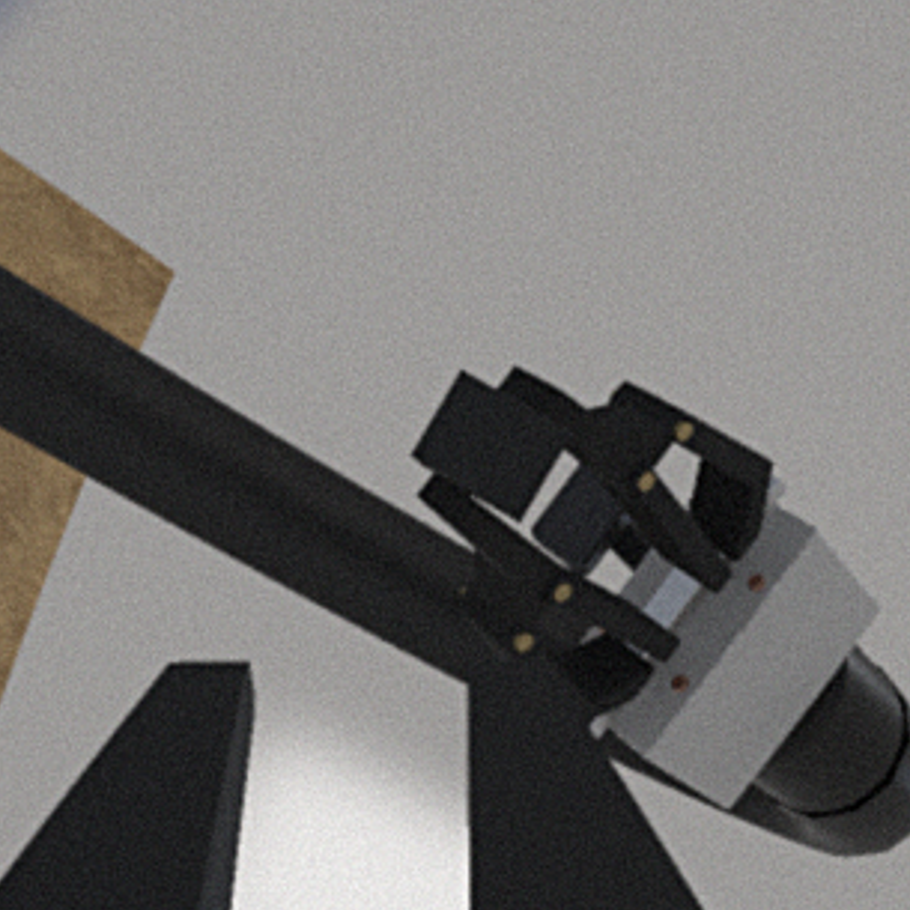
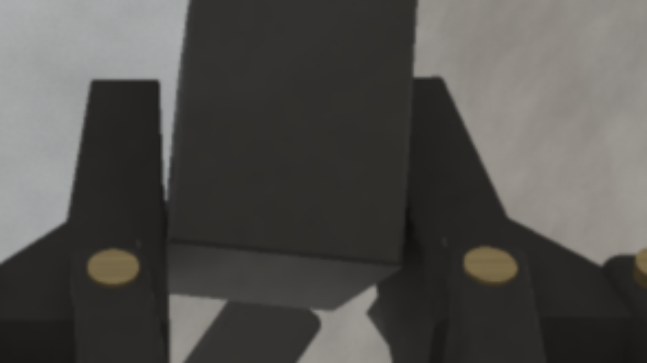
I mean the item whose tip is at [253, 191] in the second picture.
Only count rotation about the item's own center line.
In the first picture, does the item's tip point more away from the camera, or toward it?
toward

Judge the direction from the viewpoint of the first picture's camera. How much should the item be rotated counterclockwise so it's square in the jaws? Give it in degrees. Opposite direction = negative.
-6

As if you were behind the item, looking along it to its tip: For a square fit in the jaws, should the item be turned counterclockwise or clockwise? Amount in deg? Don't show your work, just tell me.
counterclockwise, 6 deg

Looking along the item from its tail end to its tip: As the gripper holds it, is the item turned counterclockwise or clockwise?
clockwise
